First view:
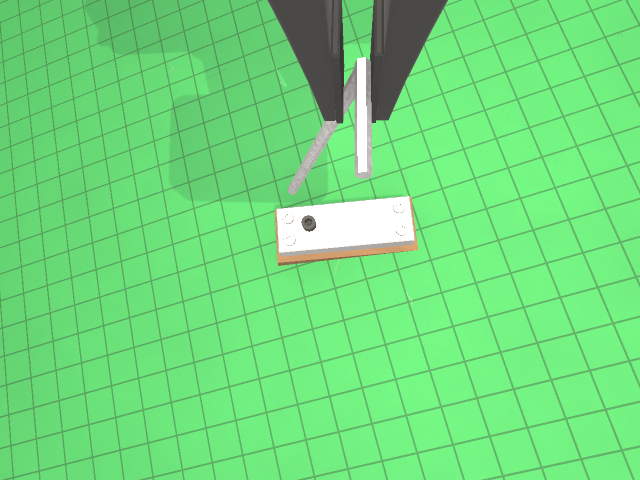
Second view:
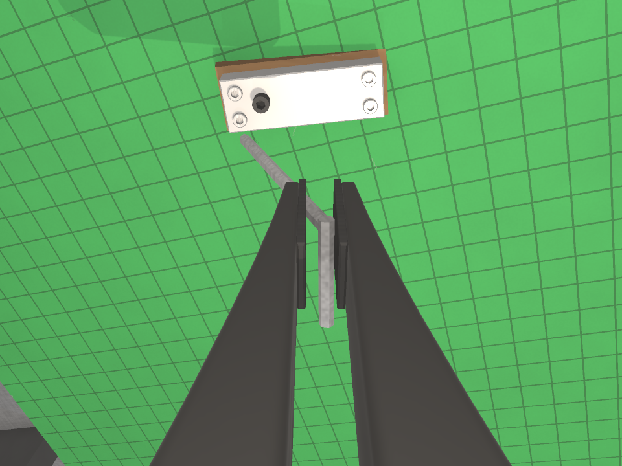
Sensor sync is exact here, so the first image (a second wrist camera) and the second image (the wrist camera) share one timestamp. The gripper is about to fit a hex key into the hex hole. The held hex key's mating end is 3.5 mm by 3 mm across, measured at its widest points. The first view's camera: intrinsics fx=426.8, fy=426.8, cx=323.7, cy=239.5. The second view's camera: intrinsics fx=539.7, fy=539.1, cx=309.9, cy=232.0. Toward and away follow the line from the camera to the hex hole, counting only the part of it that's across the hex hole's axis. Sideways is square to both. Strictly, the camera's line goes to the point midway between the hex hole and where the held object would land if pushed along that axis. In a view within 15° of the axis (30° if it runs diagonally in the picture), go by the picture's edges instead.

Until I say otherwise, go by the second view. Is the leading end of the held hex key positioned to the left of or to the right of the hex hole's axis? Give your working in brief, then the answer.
Tip at (244, 138), hex hole at (260, 105)
Gap along the axis ≈ 40.0 mm
Pushed straight in, it lands at (255, 101)
Its miss has a component of 5.7 px to the left
Scale that way ≈ 2.68 px/mm
Offset = 5.7 / 2.68 = 2.1 mm
Final answer: left
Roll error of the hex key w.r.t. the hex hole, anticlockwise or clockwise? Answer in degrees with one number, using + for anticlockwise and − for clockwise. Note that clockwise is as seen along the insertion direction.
-6
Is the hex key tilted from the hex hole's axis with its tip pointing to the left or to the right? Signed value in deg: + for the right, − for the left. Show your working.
Tip at (244, 138)
50 mm back along its center line: (296, 194)
If it were straight, that would be at (221, 214)
The difference has a component of 65.9 px to the right
At about 4.28 px/mm, that's 65.9 / 4.28 = 15.4 mm
Its tail end leans asin(15.4 / 50) = 18° that way, so its tip points to the left
Final answer: -18
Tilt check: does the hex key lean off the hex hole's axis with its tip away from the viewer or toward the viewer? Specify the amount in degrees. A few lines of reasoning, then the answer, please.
Tip at (244, 138)
50 mm back along its center line: (296, 194)
If it were straight, that would be at (221, 214)
The difference has a component of 33.8 px toward the viewer
At about 3.77 px/mm, that's 33.8 / 3.77 = 9.0 mm
Its tail end leans asin(9.0 / 50) = 10° that way, so its tip points away from the viewer
Final answer: away, 10°
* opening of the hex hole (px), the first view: (308, 222)
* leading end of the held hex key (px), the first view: (291, 190)
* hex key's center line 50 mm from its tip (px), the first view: (334, 117)
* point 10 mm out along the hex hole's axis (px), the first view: (305, 216)
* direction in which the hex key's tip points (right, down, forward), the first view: [-0.29, 0.26, 0.92]
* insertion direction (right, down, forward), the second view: [0.00, -0.50, 0.86]
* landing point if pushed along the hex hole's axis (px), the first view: (304, 219)
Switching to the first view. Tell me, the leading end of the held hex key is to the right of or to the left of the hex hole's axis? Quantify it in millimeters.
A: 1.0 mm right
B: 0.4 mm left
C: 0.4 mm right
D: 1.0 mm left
D
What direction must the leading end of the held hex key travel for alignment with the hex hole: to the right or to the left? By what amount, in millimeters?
right, 1.0 mm
